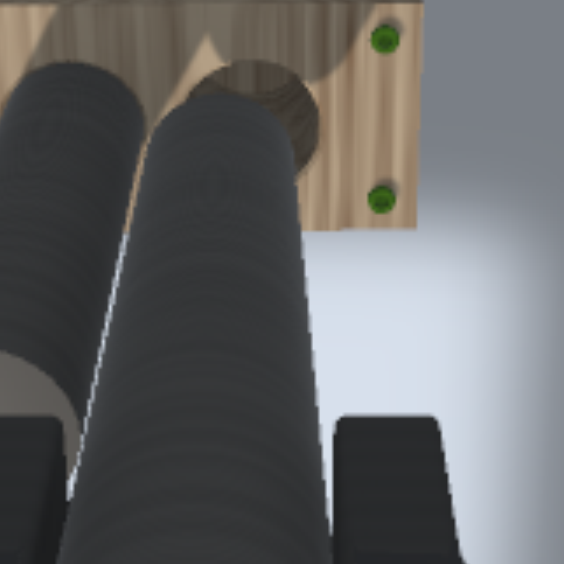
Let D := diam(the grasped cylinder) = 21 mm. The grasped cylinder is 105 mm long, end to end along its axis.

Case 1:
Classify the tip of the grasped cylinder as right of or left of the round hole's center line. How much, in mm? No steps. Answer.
Left, 4.1 mm

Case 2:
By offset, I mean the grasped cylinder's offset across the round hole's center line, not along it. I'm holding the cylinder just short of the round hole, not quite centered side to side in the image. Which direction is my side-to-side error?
Leftward.

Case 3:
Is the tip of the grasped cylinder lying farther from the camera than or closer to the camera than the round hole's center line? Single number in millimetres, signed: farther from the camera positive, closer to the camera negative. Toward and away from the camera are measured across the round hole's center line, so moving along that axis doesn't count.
-0.3

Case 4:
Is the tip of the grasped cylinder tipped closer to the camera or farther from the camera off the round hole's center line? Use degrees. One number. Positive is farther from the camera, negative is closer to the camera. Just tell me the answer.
7

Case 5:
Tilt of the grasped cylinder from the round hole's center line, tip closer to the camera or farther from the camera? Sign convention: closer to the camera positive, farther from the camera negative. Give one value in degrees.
-7
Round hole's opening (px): [250, 128]
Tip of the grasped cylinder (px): [219, 165]
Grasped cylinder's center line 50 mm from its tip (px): [209, 342]
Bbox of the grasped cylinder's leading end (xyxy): [145, 93, 294, 234]
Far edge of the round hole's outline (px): [246, 192]
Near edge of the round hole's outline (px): [253, 63]
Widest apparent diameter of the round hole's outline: 142 px
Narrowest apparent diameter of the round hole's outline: 128 px
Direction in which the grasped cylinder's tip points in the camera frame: [-0.02, -0.20, 0.98]
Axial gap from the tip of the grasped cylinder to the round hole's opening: 12.5 mm
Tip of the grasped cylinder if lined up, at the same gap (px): [249, 168]
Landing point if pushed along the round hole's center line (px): [222, 125]
